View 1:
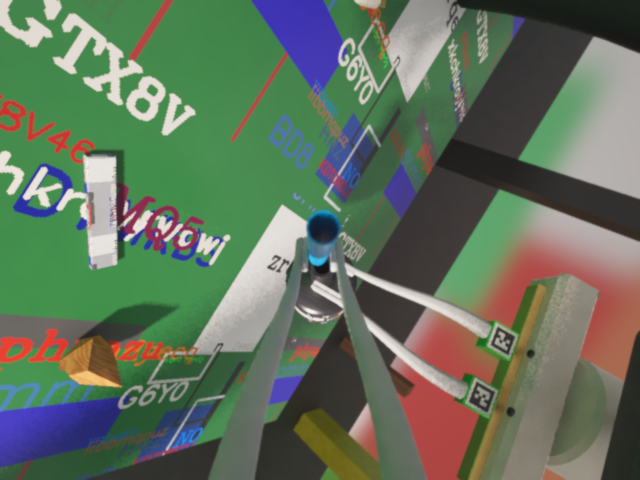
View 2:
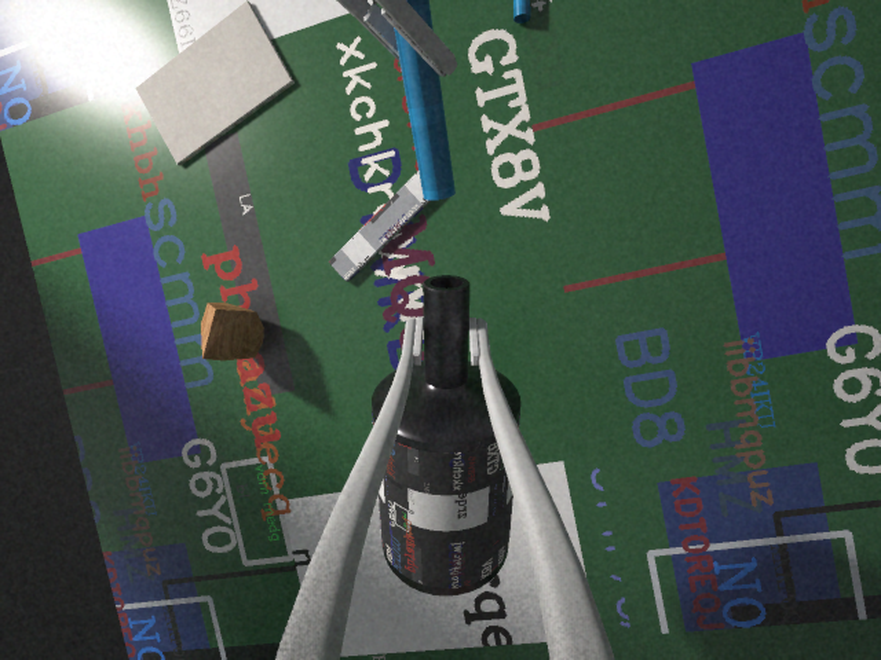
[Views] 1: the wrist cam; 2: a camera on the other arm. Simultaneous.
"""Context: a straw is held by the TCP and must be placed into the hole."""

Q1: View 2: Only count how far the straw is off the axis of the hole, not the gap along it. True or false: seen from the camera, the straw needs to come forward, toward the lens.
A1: True
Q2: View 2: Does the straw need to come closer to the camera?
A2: Yes.
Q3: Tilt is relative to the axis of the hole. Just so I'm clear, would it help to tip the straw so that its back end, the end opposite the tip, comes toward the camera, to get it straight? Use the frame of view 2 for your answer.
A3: No
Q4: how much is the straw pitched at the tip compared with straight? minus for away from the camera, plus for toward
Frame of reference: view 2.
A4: -6°
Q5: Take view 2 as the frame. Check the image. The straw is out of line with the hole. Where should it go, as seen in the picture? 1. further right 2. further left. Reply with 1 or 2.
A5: 1
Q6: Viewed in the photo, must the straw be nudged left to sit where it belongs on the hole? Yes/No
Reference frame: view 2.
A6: No
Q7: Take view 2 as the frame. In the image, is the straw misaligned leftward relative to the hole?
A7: Yes
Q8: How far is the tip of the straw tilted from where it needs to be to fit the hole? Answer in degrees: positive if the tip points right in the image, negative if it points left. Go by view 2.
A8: +9°
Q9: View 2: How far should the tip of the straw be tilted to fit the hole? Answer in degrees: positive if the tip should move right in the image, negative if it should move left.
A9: -9°
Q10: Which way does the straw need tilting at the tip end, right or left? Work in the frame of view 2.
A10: Left
